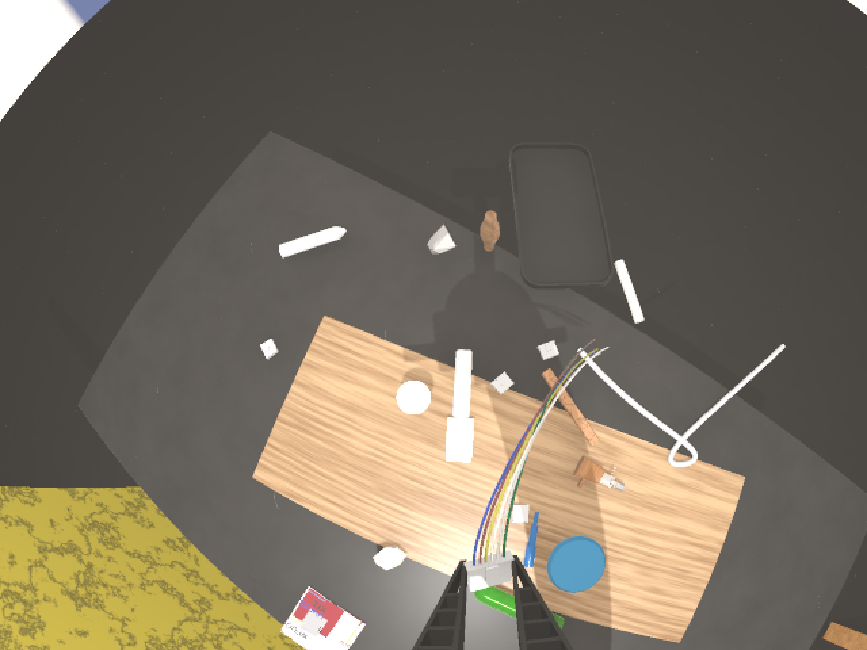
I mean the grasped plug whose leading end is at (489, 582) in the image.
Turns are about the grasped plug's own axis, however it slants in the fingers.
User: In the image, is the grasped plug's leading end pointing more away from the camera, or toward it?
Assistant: Away
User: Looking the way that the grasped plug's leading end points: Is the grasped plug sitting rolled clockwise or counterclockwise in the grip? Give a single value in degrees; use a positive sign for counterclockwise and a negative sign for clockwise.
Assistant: 16
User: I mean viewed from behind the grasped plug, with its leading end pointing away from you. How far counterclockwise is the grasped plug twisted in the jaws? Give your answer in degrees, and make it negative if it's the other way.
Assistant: 16
